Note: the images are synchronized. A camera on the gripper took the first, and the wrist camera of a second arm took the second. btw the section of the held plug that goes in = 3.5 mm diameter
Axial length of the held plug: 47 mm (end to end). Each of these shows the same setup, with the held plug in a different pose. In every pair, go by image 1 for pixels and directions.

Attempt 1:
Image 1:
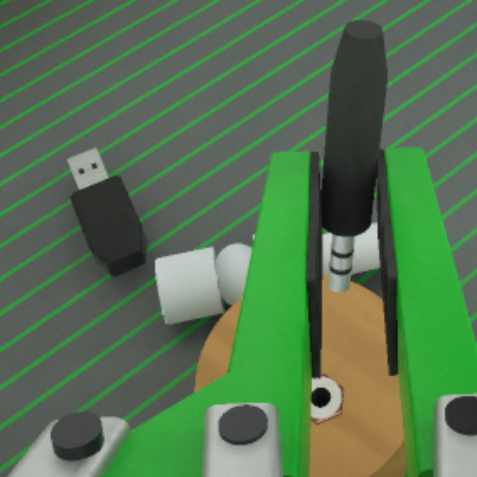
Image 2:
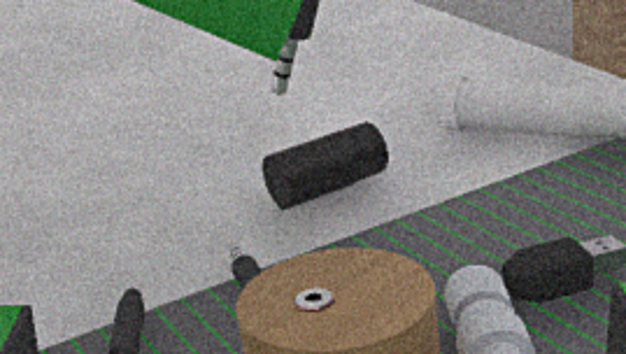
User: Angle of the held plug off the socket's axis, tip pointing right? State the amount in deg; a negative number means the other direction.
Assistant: -7
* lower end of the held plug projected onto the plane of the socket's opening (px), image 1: (345, 399)
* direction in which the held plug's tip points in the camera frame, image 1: [-0.09, 0.85, 0.53]

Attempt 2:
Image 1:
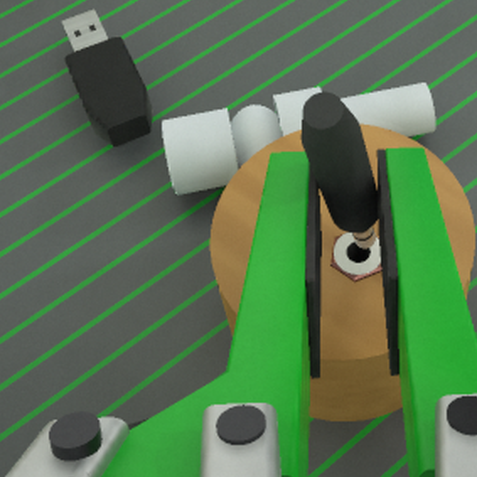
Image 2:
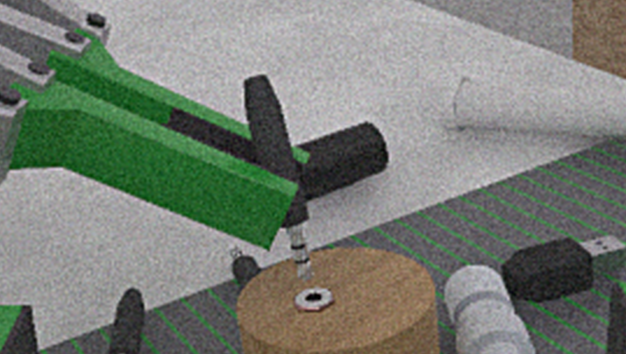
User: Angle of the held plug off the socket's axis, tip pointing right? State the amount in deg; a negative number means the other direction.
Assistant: 6
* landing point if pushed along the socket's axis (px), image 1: (365, 255)
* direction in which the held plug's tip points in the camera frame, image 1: [0.11, 0.48, 0.87]

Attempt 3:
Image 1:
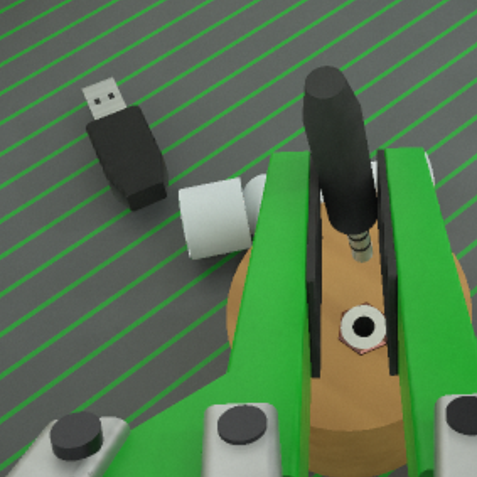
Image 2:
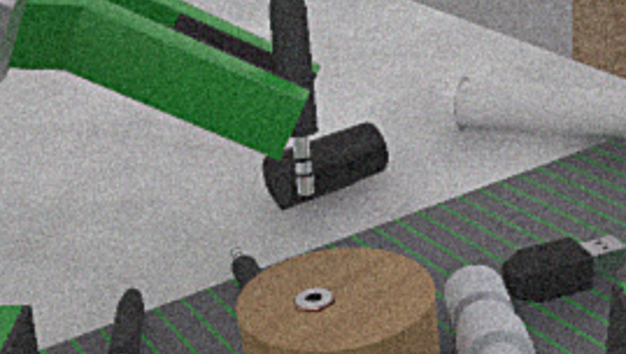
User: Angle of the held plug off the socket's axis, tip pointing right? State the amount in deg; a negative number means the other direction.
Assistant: 5
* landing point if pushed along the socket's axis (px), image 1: (363, 319)
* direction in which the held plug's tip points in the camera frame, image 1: [0.10, 0.60, 0.79]

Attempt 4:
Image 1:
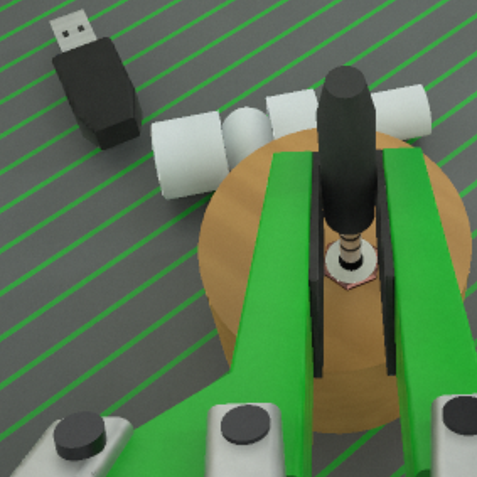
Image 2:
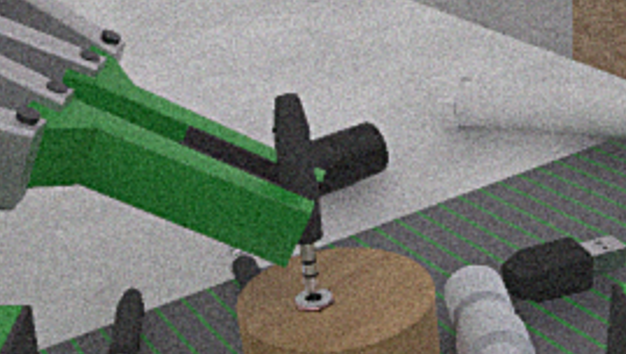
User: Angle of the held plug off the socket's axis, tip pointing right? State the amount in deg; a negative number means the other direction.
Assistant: 0
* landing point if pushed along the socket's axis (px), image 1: (351, 259)
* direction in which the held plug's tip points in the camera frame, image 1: [0.00, 0.61, 0.80]

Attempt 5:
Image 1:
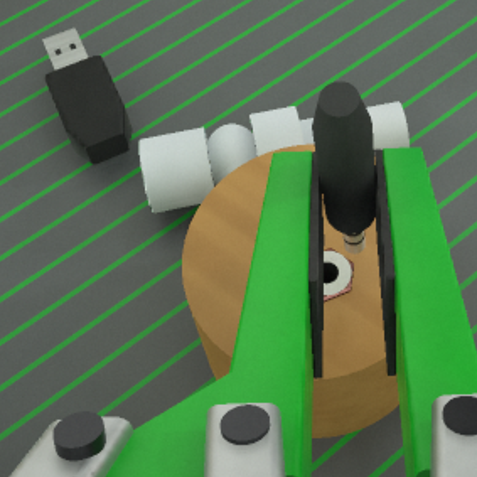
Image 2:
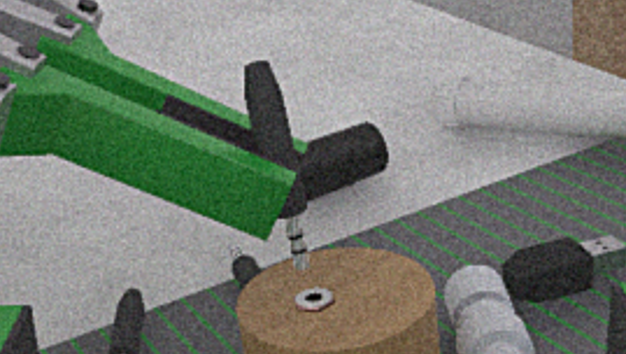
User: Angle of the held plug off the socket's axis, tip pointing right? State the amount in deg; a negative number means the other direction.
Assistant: 2
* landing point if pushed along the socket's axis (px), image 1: (355, 274)
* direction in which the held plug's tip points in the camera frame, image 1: [0.03, 0.53, 0.85]

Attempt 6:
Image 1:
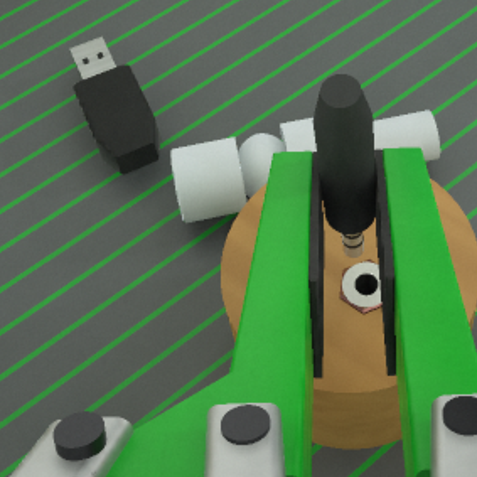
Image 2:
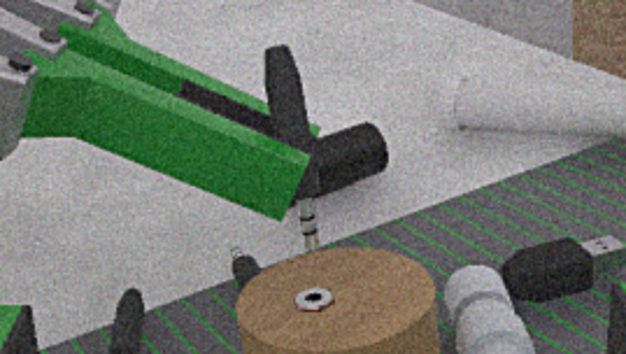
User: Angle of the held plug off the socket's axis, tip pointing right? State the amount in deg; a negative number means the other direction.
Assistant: 1
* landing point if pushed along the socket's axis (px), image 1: (354, 280)
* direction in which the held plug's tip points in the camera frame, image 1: [0.02, 0.57, 0.82]
